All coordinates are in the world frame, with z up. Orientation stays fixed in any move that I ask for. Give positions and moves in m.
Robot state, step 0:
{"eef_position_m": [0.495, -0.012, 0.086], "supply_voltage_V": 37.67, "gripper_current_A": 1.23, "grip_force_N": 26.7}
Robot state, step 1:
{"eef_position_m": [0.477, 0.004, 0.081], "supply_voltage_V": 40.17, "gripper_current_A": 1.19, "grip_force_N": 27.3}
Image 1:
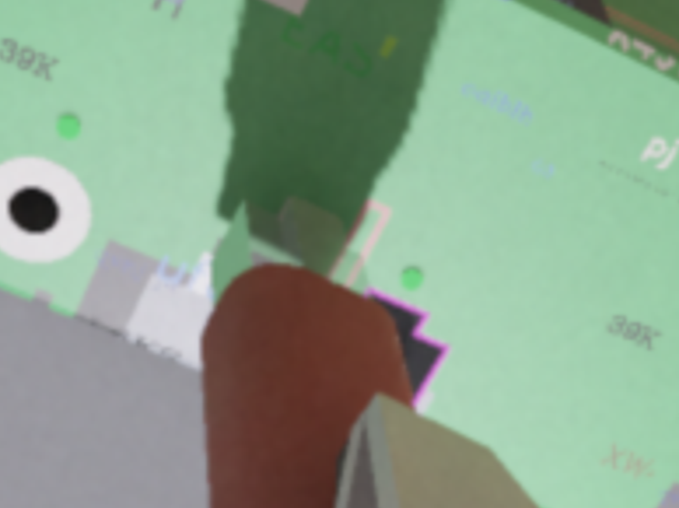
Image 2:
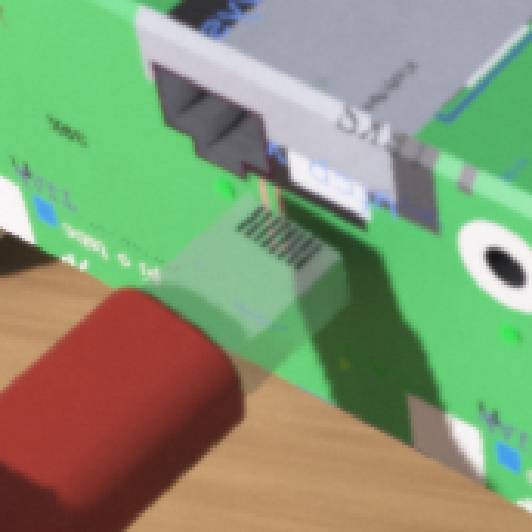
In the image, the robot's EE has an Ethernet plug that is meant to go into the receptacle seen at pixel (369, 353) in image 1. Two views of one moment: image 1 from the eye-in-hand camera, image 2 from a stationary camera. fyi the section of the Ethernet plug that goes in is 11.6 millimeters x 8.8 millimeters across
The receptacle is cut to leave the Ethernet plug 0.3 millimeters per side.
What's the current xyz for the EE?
[0.477, 0.004, 0.081]
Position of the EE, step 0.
[0.495, -0.012, 0.086]
